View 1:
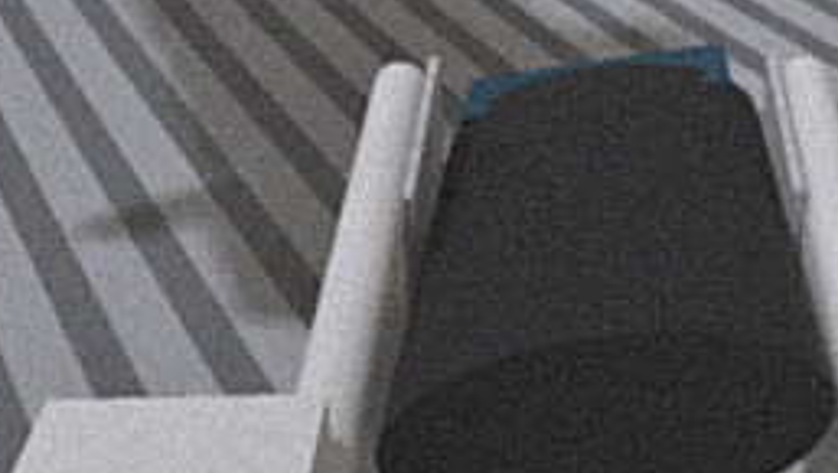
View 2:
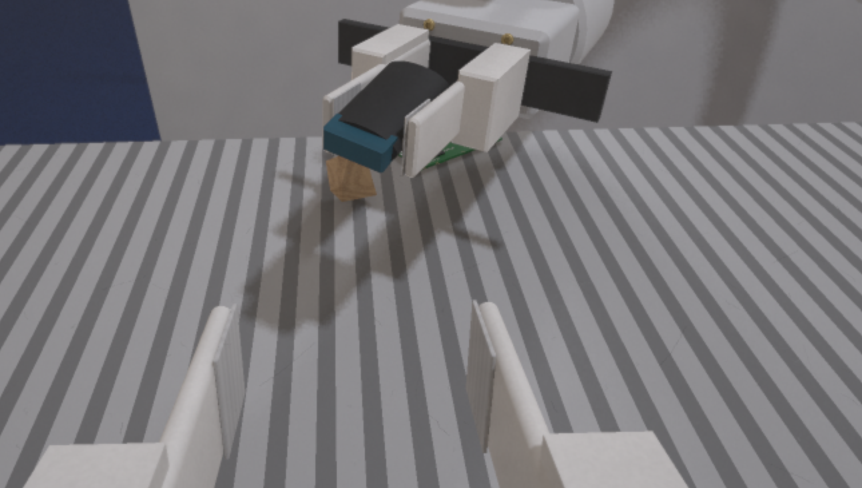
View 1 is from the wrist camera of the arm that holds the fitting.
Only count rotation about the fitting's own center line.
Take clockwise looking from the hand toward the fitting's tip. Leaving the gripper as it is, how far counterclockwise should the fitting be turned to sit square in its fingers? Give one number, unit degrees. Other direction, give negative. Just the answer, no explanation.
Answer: -7.8

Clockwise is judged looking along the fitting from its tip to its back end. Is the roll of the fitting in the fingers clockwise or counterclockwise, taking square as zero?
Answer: Clockwise
